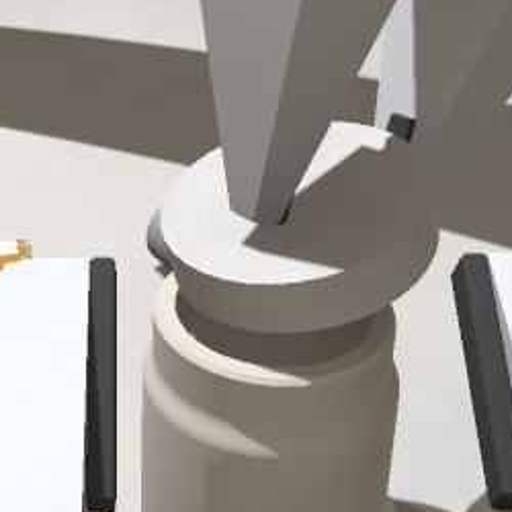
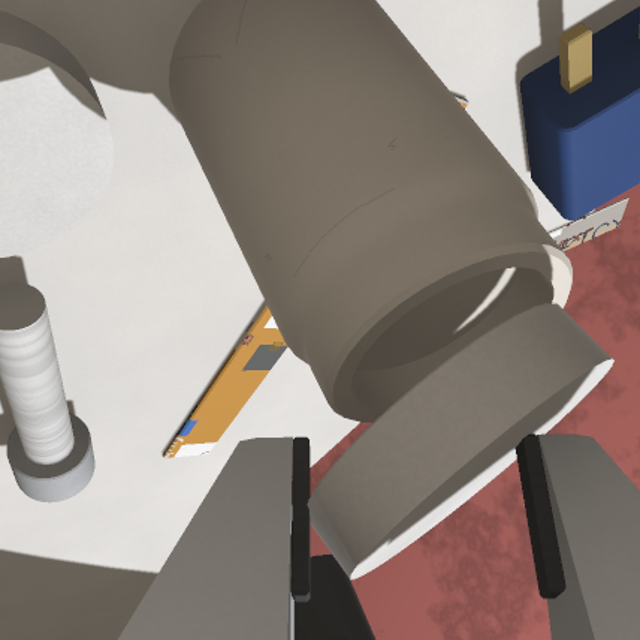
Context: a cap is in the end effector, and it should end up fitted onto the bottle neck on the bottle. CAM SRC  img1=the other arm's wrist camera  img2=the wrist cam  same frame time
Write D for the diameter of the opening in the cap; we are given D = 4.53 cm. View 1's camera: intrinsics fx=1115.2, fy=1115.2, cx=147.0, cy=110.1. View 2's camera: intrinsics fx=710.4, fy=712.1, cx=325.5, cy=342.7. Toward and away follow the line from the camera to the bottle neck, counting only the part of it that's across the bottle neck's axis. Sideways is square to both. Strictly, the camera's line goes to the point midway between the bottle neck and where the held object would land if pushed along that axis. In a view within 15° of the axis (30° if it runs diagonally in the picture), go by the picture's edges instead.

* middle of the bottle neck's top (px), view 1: (273, 305)
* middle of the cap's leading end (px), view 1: (303, 242)
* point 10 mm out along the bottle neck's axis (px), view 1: (276, 259)
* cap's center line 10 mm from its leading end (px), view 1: (293, 199)
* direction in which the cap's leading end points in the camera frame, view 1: [0.23, 0.85, 0.48]
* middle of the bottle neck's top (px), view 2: (453, 347)
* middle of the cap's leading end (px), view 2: (434, 416)
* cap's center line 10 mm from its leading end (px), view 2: (478, 467)
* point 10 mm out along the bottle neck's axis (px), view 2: (484, 396)
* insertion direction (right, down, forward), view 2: [-0.40, -0.77, 0.50]
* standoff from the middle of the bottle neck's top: 9.6 mm
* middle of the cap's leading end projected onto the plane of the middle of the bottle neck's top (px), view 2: (406, 367)
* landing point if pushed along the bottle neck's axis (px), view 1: (299, 286)
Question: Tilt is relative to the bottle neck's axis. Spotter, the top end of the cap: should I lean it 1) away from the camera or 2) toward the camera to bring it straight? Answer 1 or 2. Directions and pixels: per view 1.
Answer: 1
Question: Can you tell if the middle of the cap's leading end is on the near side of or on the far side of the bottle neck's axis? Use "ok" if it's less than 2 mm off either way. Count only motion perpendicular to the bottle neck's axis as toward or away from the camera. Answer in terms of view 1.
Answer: far side
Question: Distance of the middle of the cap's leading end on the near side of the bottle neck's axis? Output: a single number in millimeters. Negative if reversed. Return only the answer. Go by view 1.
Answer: -7.2
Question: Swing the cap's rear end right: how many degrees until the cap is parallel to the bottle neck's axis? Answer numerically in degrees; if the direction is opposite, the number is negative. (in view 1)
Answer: 13
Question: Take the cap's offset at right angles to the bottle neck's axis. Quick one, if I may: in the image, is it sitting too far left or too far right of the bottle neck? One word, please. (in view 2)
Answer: left
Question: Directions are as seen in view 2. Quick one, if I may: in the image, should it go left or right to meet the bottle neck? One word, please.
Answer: right
